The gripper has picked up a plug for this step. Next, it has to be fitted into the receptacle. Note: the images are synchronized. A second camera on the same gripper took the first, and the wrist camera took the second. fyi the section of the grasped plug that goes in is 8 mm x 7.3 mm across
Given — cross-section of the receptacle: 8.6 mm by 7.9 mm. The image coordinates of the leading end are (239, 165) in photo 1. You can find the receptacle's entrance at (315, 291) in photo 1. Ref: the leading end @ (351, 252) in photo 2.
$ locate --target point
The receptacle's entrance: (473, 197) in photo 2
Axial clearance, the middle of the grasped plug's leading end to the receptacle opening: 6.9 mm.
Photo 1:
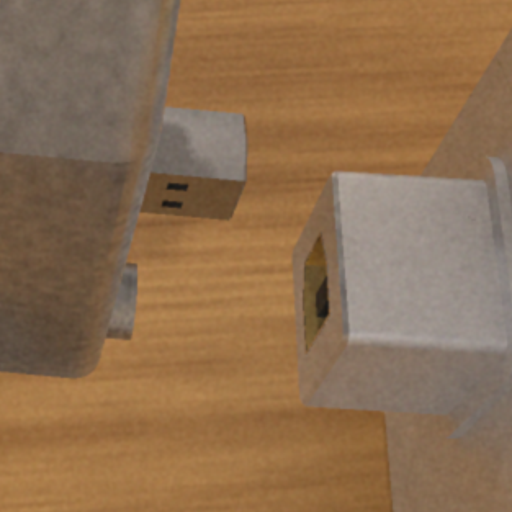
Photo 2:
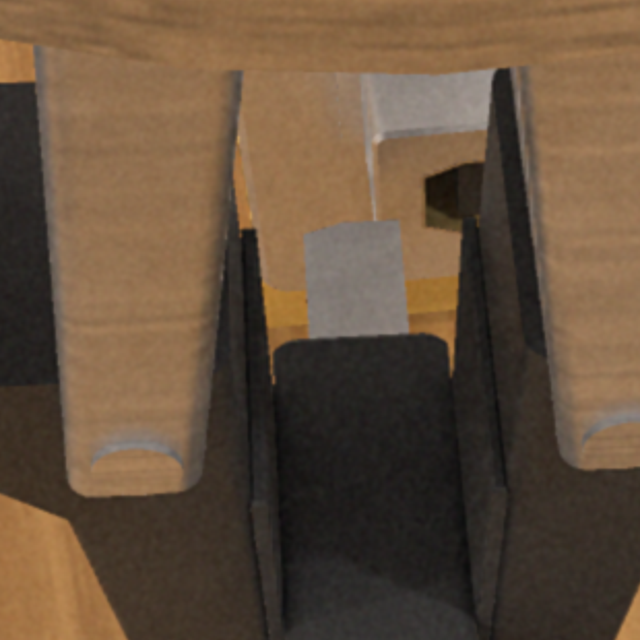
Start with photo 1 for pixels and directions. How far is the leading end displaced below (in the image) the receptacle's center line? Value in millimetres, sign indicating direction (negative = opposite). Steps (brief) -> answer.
Leading end at (239, 165), receptacle at (315, 291)
Gap along the axis ≈ 6.9 mm
Pushed straight in, it lands at (317, 169)
Its miss has a component of 121.1 px up in the image
Scale that way ≈ 11.3 px/mm
Offset = 121.1 / 11.3 = 10.7 mm
=> -10.7
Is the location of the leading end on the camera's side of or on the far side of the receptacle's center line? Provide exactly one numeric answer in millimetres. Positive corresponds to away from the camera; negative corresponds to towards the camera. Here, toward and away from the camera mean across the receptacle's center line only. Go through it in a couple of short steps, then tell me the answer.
Photo 1: leading end at (239, 165), receptacle at (315, 291)
Photo 2: leading end at (351, 252), receptacle at (473, 197)
Let g be the gap along the axis, d the offset away from photo 1's camera, and s the offset downward in photo 1
s ≈ -10.7 mm
In photo 1 it looks 7.1 mm out along the axis: 0.97 g + 0.23 d + 0.01 s = 7.1
In photo 2 it looks -10.0 mm across the axis (right is positive): -0.56 d + 0.83 s = -10.0
Solving: g = 7.0 mm, d = 2.0 mm
=> +2.0
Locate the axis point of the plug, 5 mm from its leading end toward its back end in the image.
(183, 159)
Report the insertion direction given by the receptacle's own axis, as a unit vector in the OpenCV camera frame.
[1.00, 0.06, 0.00]
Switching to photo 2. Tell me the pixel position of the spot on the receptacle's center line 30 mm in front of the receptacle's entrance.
(523, 517)
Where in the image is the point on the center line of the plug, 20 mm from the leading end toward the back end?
(367, 474)
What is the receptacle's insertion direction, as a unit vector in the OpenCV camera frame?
[-0.11, -0.89, 0.45]
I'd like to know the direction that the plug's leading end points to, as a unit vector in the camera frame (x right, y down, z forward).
[-0.08, -0.89, 0.45]
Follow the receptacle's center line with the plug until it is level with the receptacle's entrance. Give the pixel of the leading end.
(343, 183)
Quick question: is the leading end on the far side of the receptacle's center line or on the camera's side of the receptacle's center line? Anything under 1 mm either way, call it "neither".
Camera's side
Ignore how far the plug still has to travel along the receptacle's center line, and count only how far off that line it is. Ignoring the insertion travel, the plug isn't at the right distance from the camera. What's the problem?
It's too close to the camera.
